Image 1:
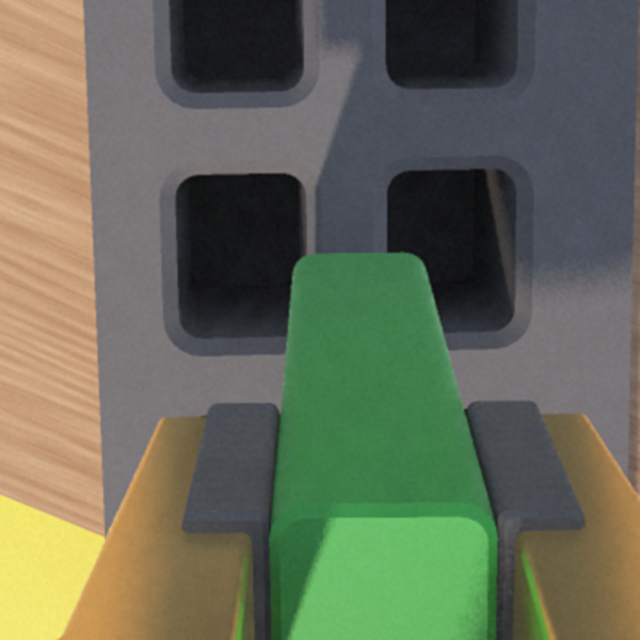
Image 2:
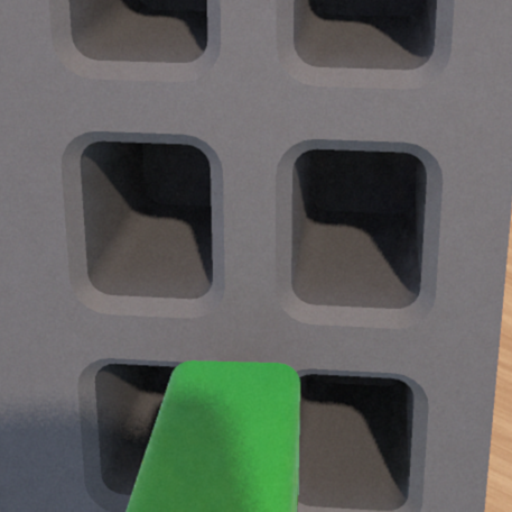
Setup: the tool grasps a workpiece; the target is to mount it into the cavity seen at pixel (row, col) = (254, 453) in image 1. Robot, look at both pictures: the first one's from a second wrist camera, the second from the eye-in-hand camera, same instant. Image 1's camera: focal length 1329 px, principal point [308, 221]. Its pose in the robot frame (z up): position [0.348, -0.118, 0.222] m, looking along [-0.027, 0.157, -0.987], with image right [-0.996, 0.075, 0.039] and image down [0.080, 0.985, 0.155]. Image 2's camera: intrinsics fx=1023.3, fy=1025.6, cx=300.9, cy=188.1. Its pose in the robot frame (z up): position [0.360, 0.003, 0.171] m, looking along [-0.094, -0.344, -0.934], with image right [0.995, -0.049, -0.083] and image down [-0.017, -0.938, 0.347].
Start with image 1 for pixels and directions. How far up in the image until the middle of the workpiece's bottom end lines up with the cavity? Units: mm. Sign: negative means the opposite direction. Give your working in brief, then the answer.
Tip at [359, 333], cavity at [453, 254]
Gap along the axis ≈ 9.7 mm
Pushed straight in, it lands at [354, 317]
Its miss has a component of 61.9 px down in the image
Scale that way ≈ 7.14 px/mm
Offset = 61.9 / 7.14 = 8.7 mm
Answer: 8.7

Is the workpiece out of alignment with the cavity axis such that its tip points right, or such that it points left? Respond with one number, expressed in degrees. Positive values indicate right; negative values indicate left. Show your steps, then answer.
Tip at [359, 333]
50 mm back along its center line: [372, 501]
If it were straight, that would be at [400, 461]
The difference has a component of 27.4 px left
At about 10.65 px/mm, that's 27.4 / 10.65 = 2.6 mm
Its back end leans asin(2.6 / 50) = 3° that way, so its tip points right
Answer: 3

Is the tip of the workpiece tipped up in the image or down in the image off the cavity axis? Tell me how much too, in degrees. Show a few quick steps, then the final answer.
Tip at [359, 333]
50 mm back along its center line: [372, 501]
If it were straight, that would be at [400, 461]
The difference has a component of 40.1 px down in the image
At about 10.23 px/mm, that's 40.1 / 10.23 = 3.9 mm
Its back end leans asin(3.9 / 50) = 4° that way, so its tip points up in the image
Answer: up, 4 degrees
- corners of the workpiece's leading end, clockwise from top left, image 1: [298, 258], [419, 256], [418, 407], [301, 408]
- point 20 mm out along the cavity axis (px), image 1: [477, 283]
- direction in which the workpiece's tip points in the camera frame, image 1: [0.01, -0.23, 0.97]
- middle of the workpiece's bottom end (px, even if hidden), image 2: [236, 434]
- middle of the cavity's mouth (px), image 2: [154, 440]
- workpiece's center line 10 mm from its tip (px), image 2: [228, 474]
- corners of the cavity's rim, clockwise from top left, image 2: [89, 369], [212, 375], [215, 508], [98, 501]
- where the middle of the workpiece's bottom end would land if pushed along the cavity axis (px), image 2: [245, 396]

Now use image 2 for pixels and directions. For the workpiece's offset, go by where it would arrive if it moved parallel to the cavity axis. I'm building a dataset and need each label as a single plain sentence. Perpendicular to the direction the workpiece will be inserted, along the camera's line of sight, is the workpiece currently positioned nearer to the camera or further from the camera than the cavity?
It is positioned nearer to the camera.

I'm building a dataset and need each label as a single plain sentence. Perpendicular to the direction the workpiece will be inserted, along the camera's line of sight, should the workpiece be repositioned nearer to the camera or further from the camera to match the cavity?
It should be repositioned further from the camera.
